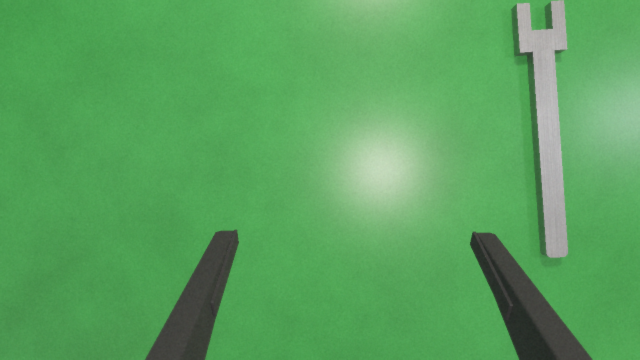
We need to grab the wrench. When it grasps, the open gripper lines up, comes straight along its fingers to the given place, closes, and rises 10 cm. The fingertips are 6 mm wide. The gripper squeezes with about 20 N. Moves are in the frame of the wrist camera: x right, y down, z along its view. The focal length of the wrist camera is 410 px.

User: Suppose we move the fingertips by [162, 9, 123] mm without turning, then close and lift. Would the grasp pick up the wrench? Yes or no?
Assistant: No

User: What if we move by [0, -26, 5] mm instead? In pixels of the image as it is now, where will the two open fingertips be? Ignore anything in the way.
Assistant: [240, 169] and [466, 170]

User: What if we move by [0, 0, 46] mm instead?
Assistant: [256, 223] and [436, 224]
